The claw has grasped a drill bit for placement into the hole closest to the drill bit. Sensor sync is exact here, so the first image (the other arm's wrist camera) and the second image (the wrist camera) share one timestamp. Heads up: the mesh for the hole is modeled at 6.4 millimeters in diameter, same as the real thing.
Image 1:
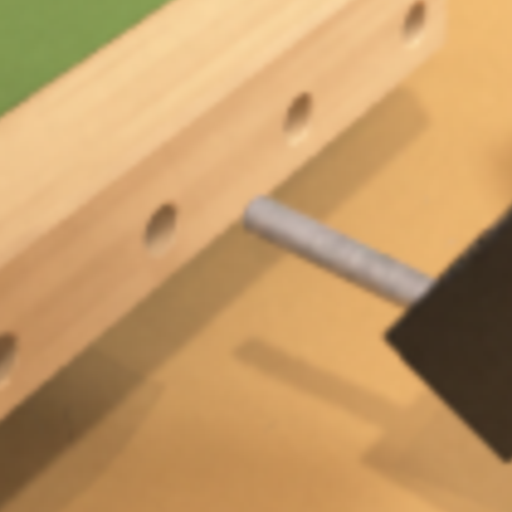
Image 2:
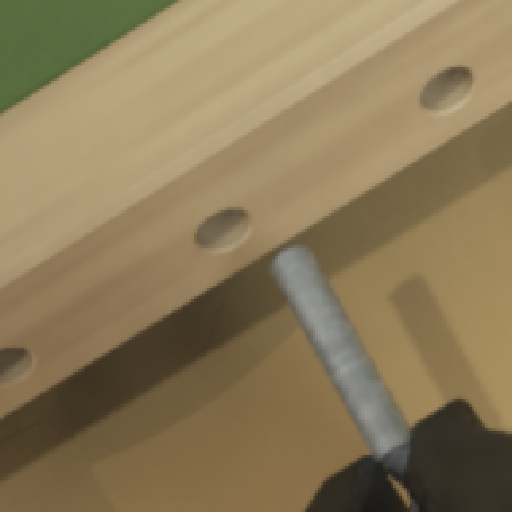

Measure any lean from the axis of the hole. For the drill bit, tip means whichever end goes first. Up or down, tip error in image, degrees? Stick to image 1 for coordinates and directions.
Up 4°
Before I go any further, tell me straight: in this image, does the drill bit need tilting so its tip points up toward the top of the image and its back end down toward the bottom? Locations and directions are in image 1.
No
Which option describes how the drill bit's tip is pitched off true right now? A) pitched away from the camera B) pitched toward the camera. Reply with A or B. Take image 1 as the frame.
B
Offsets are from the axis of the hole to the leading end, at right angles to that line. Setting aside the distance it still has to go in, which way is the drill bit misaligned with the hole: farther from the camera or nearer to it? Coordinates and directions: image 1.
Farther
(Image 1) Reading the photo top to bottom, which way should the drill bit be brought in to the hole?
Toward the bottom
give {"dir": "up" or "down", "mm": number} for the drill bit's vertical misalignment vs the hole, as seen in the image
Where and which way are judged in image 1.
{"dir": "up", "mm": 6.0}
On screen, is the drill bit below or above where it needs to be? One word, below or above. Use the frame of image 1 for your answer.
above
